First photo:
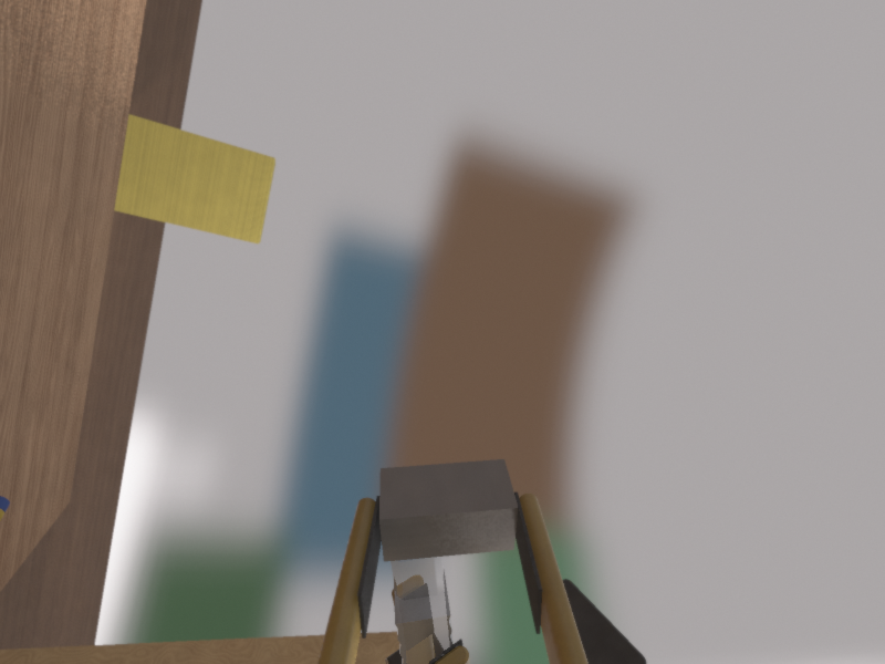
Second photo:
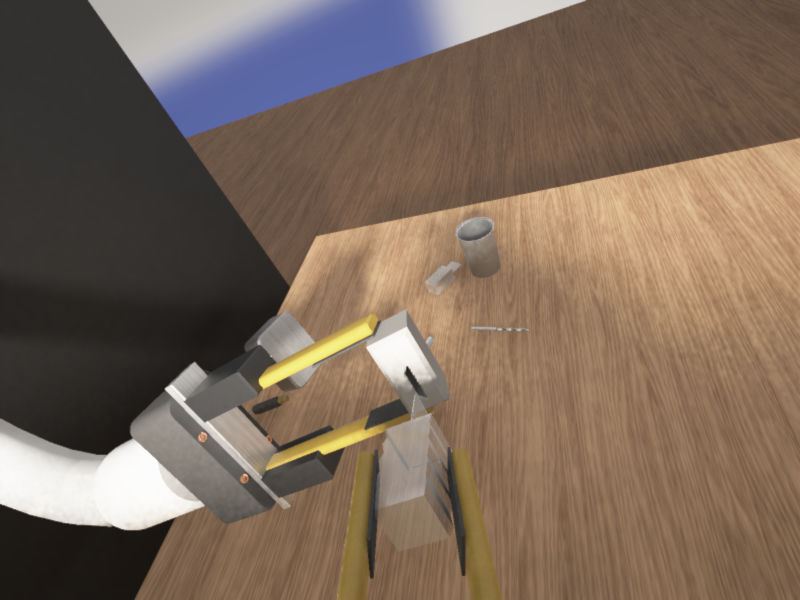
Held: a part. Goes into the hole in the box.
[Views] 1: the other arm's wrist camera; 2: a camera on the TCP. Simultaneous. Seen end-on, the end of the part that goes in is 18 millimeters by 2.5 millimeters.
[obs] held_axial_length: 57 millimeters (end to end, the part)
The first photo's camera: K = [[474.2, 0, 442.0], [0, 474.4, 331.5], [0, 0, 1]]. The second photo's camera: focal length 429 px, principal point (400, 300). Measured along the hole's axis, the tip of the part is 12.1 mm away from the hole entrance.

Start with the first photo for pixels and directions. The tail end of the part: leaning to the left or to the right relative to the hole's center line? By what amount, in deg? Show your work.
Tip at (415, 556)
50 mm back along its center line: (427, 647)
If it were straight, that would be at (420, 635)
The difference has a component of 7.2 px to the right
At about 2.53 px/mm, that's 7.2 / 2.53 = 2.8 mm
Its tail end leans asin(2.8 / 50) = 3° that way, so its tip points to the left
Final answer: 3° right
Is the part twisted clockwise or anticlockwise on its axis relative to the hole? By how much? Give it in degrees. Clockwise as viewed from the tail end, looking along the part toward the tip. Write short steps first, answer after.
Across its tip, its midline runs from (392, 560) to (439, 553)
Matched to the hole, that would run from (392, 559) to (439, 553)
So it's rolled about 2° clockwise
Final answer: 2° clockwise
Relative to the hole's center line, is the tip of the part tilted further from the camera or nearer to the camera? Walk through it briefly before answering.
Tip at (415, 556)
50 mm back along its center line: (427, 647)
If it were straight, that would be at (420, 635)
The difference has a component of 13.1 px nearer to the camera
At about 2.68 px/mm, that's 13.1 / 2.68 = 4.9 mm
Its tail end leans asin(4.9 / 50) = 6° that way, so its tip points further from the camera
Final answer: Further
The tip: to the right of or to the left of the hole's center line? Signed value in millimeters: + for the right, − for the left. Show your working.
Tip at (415, 556), hole at (432, 533)
Gap along the axis ≈ 12.1 mm
Pushed straight in, it lands at (414, 534)
Its miss has a component of 17.9 px to the left
Scale that way ≈ 2.99 px/mm
Offset = 17.9 / 2.99 = 6.0 mm
Final answer: -6.0
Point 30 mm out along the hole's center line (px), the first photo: (433, 586)
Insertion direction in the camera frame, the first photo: [0.00, -0.87, -0.50]
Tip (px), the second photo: (422, 409)
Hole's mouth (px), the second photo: (414, 383)
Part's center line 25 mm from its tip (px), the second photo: (418, 450)
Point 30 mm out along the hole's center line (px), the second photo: (417, 427)
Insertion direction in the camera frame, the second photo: [0.00, -0.37, 0.93]
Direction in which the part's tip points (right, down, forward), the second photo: [0.11, -0.37, 0.92]
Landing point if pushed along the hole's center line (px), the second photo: (421, 393)
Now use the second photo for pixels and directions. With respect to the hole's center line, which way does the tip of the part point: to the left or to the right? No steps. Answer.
Right
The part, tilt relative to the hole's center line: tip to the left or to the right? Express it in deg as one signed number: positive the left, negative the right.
-6
